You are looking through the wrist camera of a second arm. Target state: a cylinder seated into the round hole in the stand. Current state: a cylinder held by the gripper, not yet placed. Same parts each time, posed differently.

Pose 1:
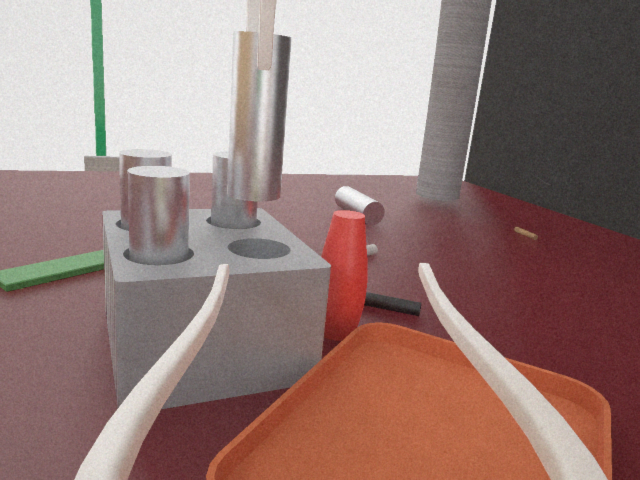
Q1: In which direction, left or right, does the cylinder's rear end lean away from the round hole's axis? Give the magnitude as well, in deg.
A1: 0 deg
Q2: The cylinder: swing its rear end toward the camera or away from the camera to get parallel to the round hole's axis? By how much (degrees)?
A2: 0 deg
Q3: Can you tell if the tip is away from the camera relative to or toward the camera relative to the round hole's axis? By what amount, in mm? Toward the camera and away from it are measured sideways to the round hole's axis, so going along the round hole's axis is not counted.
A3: away, 3.3 mm
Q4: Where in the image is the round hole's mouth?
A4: [259, 248]
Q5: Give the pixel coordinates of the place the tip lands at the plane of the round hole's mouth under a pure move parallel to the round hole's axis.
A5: [251, 245]
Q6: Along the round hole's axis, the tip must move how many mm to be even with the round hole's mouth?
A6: 24.1 mm

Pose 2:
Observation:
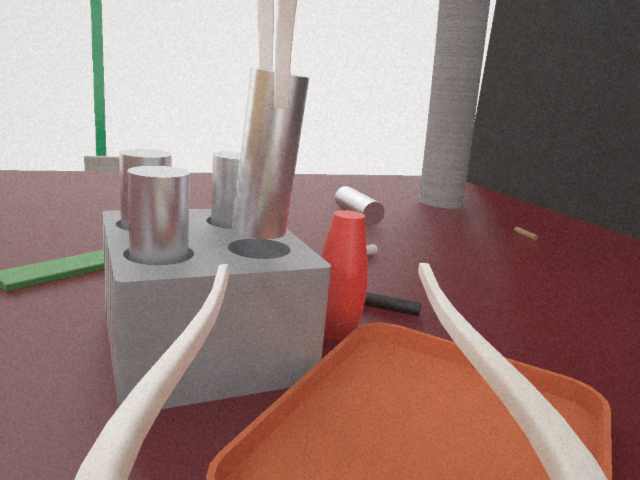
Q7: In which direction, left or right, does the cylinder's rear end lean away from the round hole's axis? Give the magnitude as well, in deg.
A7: right, 4 deg
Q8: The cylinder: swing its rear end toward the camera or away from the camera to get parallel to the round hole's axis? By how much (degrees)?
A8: away, 2 deg
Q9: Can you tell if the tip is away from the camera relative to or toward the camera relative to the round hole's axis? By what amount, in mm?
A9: toward, 4.4 mm
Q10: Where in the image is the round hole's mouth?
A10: [259, 248]
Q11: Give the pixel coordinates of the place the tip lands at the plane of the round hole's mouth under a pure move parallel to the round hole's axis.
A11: [257, 251]
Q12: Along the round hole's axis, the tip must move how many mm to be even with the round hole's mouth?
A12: 10.3 mm

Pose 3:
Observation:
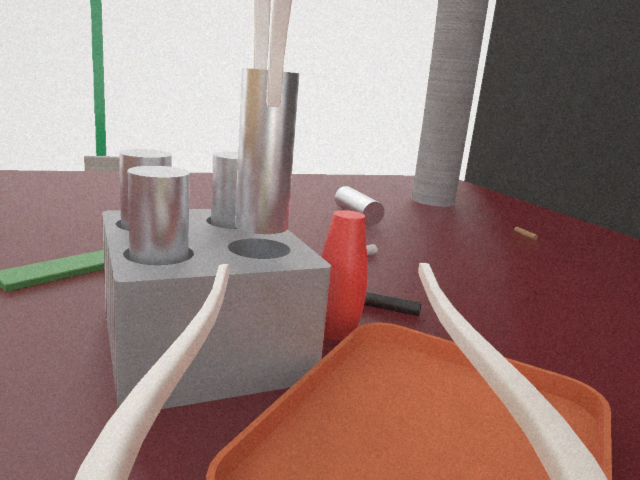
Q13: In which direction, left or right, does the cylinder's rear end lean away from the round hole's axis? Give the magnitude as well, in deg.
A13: 0 deg
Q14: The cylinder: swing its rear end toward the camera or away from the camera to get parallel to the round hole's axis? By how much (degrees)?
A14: 0 deg
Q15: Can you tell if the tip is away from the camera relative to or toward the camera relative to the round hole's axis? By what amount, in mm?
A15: away, 0.4 mm
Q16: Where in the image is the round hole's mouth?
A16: [259, 248]
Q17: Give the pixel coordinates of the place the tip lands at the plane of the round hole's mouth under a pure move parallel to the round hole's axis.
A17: [260, 247]
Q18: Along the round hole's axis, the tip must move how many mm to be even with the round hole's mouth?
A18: 10.4 mm

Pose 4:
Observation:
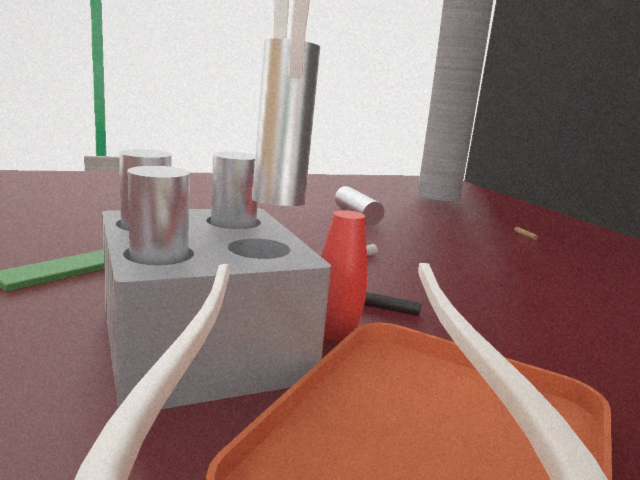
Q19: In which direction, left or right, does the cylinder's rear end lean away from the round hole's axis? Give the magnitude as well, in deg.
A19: right, 1 deg
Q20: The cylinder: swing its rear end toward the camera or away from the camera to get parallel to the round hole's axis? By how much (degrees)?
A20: toward, 5 deg
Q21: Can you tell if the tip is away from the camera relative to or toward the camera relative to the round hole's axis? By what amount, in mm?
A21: away, 2.0 mm
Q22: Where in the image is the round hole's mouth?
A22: [259, 248]
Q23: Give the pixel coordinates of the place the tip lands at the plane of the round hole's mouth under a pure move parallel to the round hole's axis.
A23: [275, 247]
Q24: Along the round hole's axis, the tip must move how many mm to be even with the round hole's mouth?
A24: 22.3 mm
